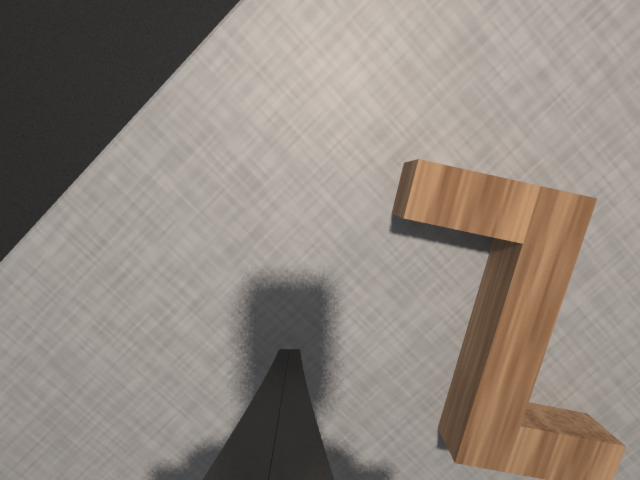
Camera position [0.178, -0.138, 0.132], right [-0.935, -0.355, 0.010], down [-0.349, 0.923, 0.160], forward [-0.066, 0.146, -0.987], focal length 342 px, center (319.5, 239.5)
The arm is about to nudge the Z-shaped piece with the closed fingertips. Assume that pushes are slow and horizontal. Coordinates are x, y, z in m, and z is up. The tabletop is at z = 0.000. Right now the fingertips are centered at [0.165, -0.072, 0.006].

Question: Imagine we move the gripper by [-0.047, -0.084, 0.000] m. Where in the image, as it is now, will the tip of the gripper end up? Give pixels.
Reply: [487, 197]

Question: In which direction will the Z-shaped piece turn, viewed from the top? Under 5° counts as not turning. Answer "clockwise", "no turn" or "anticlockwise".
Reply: clockwise
